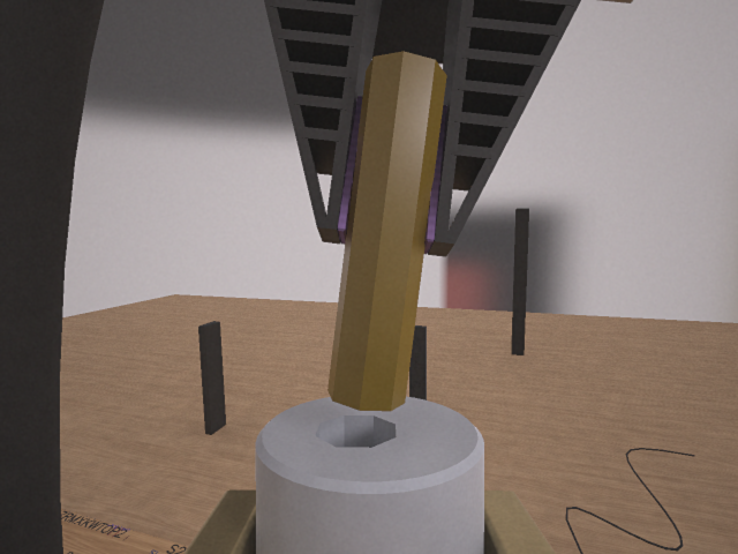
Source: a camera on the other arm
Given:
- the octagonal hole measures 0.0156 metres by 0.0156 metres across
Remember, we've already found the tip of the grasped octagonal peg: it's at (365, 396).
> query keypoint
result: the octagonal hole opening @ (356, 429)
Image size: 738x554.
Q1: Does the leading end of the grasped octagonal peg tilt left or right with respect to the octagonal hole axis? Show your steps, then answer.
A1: Leading end at (365, 396)
50 mm back along its center line: (398, 131)
If it were straight, that would be at (365, 131)
The difference has a component of 32.4 px right
At about 5.36 px/mm, that's 32.4 / 5.36 = 6.0 mm
Its rear end leans asin(6.0 / 50) = 7° that way, so its leading end points left
Answer: left

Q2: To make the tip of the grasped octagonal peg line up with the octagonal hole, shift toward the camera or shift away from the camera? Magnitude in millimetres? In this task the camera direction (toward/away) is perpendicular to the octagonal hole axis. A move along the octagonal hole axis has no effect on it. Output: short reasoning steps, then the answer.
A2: Leading end at (365, 396), octagonal hole at (356, 429)
Gap along the axis ≈ 7.7 mm
Pushed straight in, it lands at (365, 436)
Its miss has a component of 7.2 px toward the camera
Scale that way ≈ 2.11 px/mm
Offset = 7.2 / 2.11 = 3.4 mm
Answer: 3.4 mm away

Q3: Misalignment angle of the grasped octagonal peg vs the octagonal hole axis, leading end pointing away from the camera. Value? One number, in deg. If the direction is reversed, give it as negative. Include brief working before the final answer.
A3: If it were straight, the grasped octagonal peg would be seen about 72° from end-on
It's seen about 71° from end-on
Its rear end leans 72 - 71 = 1° toward the camera, so its leading end points away from the camera
Answer: 1

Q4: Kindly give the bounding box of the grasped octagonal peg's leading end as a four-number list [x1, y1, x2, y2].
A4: [328, 384, 403, 411]

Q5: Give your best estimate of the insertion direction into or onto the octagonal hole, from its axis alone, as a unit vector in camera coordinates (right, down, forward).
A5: [0.00, 1.00, 0.02]

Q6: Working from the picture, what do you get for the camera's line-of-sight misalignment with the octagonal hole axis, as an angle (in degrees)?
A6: 68

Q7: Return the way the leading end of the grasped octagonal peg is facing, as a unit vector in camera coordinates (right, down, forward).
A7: [-0.12, 0.99, 0.04]

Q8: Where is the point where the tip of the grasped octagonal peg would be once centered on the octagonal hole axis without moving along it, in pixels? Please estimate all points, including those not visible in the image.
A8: (356, 391)
